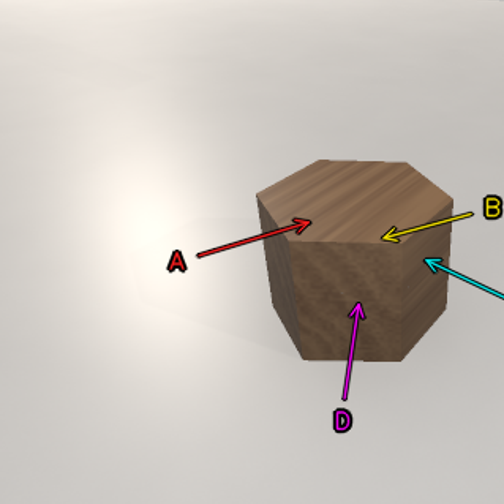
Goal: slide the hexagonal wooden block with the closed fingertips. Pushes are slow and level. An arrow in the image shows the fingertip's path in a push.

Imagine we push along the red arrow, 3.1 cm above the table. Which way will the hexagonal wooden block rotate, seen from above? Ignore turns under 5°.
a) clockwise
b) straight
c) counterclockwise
a
